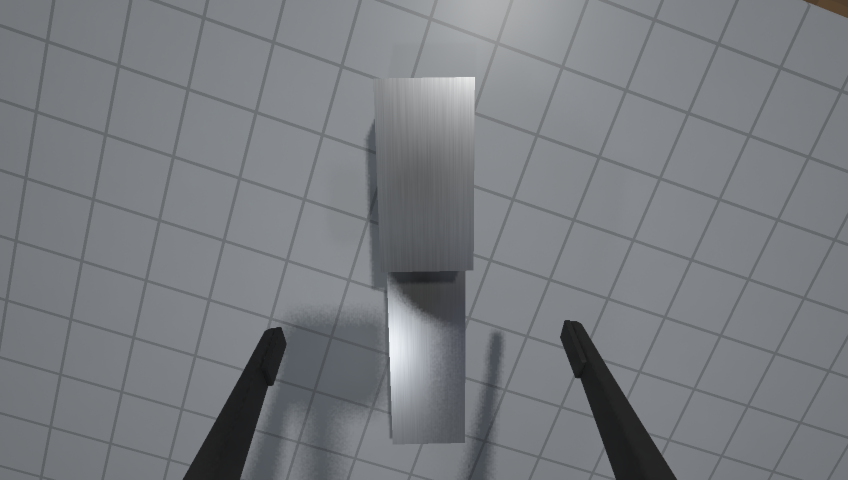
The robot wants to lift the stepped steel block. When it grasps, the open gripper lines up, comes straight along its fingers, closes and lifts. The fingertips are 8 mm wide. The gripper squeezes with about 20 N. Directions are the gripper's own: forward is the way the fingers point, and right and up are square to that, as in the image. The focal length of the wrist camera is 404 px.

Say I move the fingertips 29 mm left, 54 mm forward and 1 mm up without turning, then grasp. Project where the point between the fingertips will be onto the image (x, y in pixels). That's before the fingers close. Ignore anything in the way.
[349, 229]

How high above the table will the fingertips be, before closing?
8 mm

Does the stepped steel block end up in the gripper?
No
